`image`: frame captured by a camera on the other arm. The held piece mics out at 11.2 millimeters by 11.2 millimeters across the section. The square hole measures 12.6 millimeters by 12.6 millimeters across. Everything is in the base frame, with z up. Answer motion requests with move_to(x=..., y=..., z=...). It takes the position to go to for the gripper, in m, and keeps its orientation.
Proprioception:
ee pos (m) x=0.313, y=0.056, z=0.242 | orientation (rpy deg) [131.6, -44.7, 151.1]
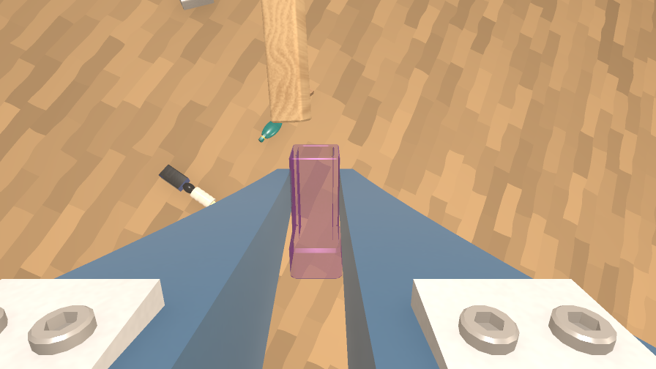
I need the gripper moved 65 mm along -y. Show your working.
Now at x=0.313, y=0.056, z=0.242
Move by x=0.000, y=-0.065, z=0.000
x: 0.313 + 0.000 = 0.313
y: 0.056 - 0.065 = -0.009
z: 0.242 + 0.000 = 0.242
So: move_to(x=0.313, y=-0.009, z=0.242)
